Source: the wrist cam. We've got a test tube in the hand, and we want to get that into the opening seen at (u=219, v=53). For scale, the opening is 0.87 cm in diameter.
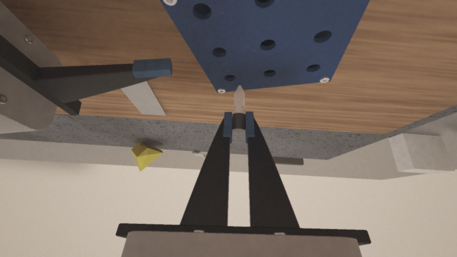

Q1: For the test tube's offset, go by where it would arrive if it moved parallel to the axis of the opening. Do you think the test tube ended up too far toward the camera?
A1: No
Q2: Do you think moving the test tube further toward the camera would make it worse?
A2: No
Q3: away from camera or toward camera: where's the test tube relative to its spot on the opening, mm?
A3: away from camera, 38 mm
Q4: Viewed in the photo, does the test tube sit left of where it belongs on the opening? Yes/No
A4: No
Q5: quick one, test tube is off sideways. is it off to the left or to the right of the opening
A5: to the right
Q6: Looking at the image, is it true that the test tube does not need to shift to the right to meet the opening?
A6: Yes
